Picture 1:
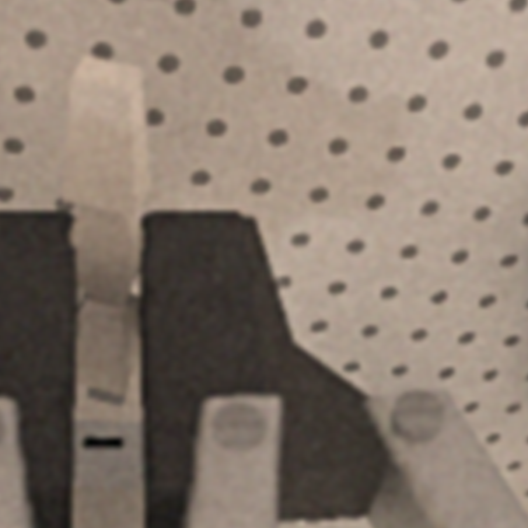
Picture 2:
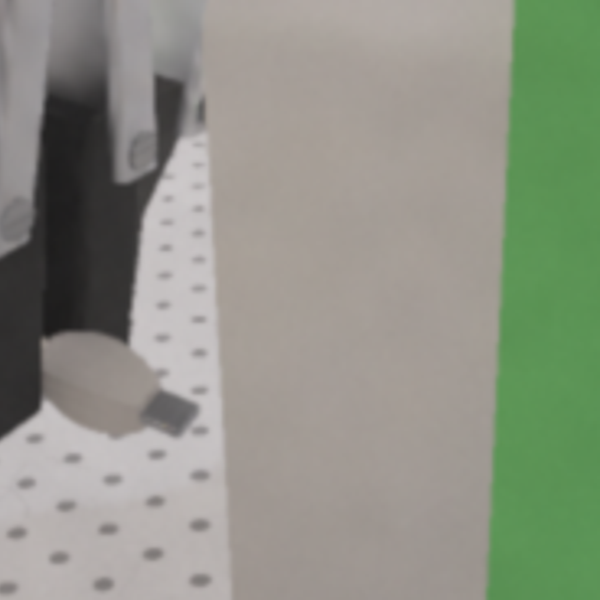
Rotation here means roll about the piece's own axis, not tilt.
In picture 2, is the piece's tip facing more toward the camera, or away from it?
Toward

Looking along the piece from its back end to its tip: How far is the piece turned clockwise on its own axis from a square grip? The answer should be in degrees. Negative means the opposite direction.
17.9
